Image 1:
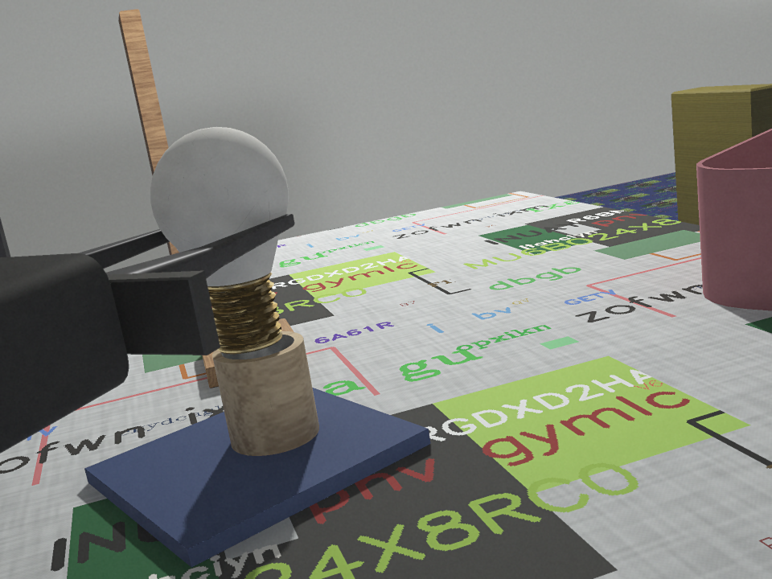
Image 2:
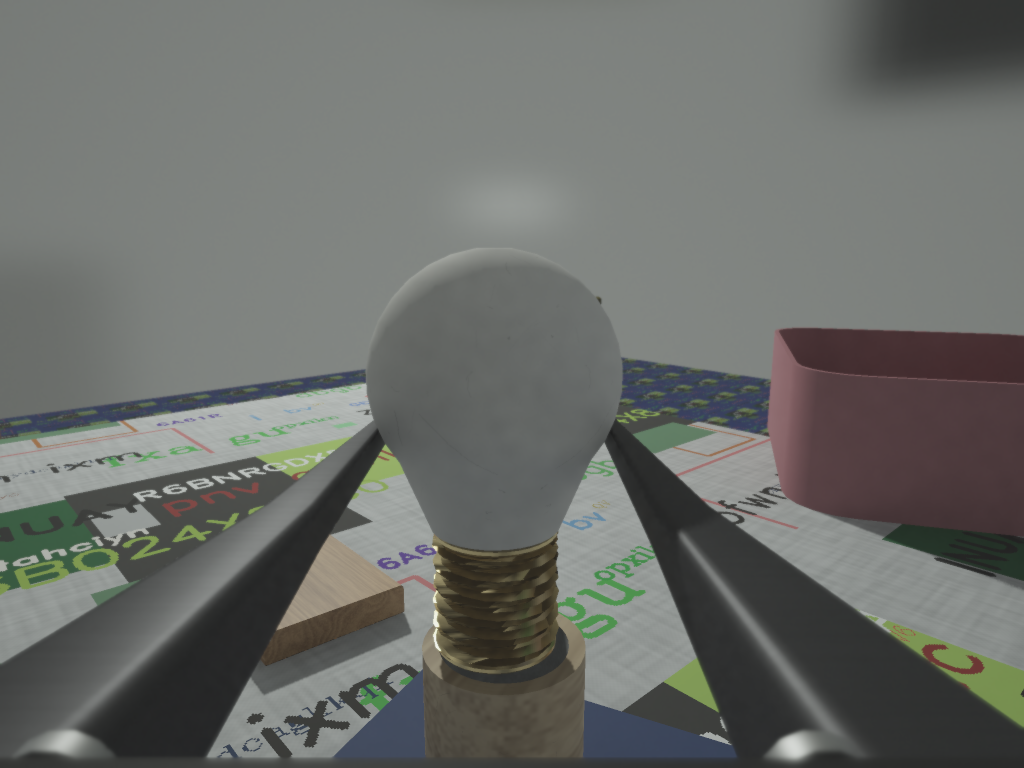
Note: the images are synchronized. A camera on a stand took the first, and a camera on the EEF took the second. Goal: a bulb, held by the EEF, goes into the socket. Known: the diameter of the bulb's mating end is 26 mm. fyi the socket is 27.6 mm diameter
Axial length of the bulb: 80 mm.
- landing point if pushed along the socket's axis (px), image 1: (250, 348)
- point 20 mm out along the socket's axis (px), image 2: (503, 555)
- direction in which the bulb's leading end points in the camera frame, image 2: [0.00, 0.98, 0.20]
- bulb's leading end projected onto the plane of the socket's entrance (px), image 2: (496, 649)
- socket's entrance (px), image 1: (258, 346)
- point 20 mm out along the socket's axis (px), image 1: (248, 295)
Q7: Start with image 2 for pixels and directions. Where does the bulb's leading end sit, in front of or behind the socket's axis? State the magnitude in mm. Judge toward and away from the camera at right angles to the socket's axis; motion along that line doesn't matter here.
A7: in front, 2.5 mm
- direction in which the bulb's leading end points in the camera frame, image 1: [0.15, 0.96, 0.25]
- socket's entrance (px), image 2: (503, 642)
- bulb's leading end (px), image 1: (249, 342)
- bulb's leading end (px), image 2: (496, 639)
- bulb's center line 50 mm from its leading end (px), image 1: (223, 211)
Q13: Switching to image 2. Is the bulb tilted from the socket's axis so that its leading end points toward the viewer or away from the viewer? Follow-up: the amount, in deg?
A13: 0°
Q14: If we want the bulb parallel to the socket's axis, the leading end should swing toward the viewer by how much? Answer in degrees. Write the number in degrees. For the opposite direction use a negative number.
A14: 0
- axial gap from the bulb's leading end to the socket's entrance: 2.3 mm
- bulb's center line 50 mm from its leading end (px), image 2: (494, 405)
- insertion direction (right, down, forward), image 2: [0.00, 0.98, 0.20]
